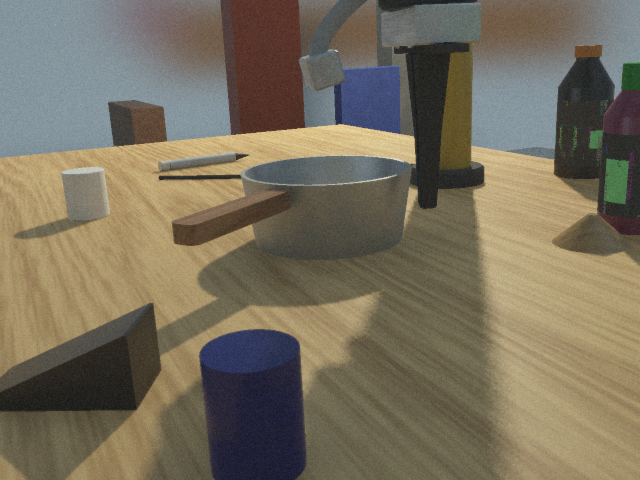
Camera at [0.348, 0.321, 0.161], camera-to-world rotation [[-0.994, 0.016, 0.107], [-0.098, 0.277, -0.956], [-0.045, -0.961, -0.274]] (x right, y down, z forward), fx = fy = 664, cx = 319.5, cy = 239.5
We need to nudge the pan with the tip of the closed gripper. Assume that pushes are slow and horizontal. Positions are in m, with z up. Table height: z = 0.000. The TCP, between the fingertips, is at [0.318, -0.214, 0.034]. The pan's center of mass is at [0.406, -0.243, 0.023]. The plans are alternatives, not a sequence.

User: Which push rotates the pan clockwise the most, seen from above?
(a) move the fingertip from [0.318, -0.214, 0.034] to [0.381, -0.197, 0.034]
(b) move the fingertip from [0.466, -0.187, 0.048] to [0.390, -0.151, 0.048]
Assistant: (a)

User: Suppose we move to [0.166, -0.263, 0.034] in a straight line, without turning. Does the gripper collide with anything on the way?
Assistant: Yes

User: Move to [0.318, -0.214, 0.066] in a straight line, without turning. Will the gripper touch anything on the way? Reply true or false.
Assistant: false

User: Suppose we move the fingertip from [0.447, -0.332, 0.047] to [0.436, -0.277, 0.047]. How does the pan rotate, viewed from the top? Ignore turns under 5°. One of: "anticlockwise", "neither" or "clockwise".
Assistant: anticlockwise

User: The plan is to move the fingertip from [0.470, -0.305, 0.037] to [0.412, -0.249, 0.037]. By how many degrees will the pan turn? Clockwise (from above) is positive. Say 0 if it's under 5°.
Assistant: 0

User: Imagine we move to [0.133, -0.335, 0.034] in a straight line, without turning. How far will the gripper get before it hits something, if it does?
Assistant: All the way
